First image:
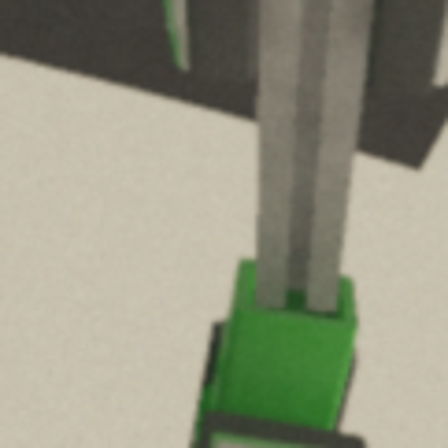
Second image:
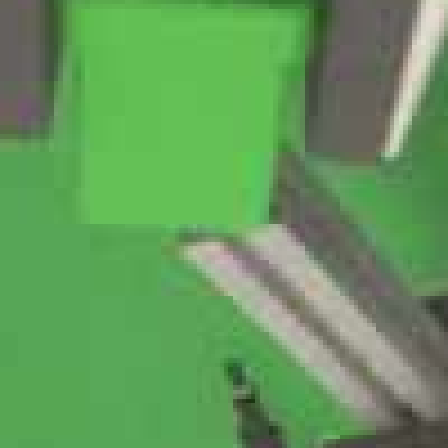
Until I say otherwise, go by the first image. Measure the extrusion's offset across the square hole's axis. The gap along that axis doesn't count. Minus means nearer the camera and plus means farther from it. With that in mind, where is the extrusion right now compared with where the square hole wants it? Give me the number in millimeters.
-4.9 mm
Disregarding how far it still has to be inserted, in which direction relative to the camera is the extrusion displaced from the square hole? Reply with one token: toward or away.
toward
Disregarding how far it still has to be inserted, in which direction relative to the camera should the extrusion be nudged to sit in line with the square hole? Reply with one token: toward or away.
away
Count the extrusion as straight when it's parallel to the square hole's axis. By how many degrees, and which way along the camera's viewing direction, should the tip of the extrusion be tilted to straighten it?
32° toward the camera
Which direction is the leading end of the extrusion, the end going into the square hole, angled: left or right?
right
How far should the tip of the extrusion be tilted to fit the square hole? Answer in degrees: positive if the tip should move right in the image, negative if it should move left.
-5°
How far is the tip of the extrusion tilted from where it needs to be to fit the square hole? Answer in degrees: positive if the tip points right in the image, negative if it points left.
+5°
